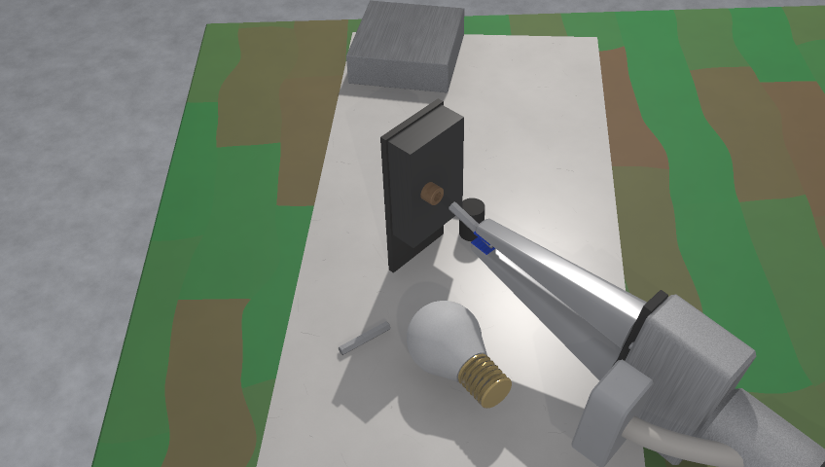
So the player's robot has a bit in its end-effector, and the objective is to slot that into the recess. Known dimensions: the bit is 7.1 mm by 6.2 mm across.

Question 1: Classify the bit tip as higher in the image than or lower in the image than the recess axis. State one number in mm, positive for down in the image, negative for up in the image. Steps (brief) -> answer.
Tip at [451, 205], recess at [437, 196]
Gap along the axis ≈ 12.7 mm
Pushed straight in, it lands at [437, 196]
Its miss has a component of 0.3 px up in the image
Scale that way ≈ 1.46 px/mm
Offset = 0.3 / 1.46 = 0.2 mm
Answer: -0.2
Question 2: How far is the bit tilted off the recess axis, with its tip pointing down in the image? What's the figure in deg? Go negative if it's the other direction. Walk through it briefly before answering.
Tip at [451, 205]
20 mm back along its center line: [472, 224]
If it were straight, that would be at [473, 218]
The difference has a component of 5.8 px down in the image
At about 1.49 px/mm, that's 5.8 / 1.49 = 3.9 mm
Its tail end leans asin(3.9 / 20) = 11° that way, so its tip points up in the image
Answer: -11
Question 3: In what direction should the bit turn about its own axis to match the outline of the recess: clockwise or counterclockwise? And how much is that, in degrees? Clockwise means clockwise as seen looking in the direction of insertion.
Unclear from this view: somewhere between 7 degrees clockwise and 38 degrees counterclockwise. A closer look or another angle would help.
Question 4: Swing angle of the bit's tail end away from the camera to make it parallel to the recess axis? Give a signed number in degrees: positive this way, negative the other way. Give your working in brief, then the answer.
If it were straight, the bit would be seen about 61° from end-on
It's seen about 78° from end-on
Its tail end leans 78 - 61 = 17° away from the camera, so its tip points toward the camera
Answer: -17
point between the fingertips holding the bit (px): [478, 233]
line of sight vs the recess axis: 60 degrees
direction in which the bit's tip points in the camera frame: [-0.71, -0.67, 0.21]
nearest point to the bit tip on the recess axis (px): [451, 205]
